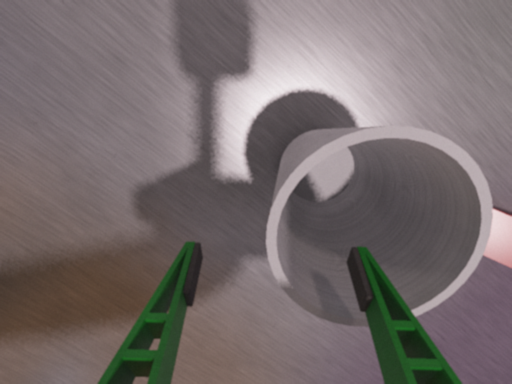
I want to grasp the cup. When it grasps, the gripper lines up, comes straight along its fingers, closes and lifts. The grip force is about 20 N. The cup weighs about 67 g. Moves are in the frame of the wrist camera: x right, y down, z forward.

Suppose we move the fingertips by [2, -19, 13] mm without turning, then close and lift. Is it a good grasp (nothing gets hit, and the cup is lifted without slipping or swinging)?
Yes.

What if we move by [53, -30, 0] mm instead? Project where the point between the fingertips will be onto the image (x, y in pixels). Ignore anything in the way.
[416, 172]

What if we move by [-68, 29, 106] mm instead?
[176, 260]
